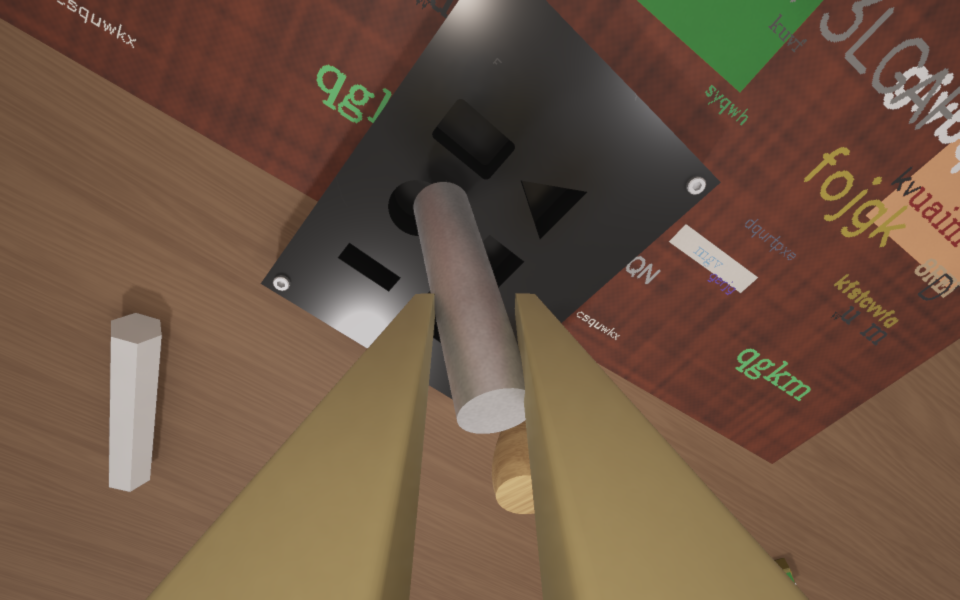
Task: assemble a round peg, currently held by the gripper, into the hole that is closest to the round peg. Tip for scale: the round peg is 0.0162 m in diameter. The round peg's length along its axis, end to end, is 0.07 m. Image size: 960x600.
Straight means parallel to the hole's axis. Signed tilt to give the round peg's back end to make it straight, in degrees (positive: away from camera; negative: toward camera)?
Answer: -11°
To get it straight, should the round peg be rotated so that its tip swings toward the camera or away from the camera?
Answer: Away from the camera
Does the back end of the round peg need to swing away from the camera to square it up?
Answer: No
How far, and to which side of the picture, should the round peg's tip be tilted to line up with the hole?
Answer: 15° to the right
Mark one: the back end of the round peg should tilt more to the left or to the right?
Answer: left
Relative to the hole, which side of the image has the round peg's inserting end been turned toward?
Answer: Left
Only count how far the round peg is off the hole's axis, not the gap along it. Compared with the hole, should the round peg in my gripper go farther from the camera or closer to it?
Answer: It should go farther from the camera.
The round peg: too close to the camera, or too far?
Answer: Too close
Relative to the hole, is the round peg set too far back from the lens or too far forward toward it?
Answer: Too far forward toward the lens, 6.7 mm.
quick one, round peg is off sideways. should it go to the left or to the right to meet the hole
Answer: to the left
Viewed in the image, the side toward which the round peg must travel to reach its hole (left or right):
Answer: Left
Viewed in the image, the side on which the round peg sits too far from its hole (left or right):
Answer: Right
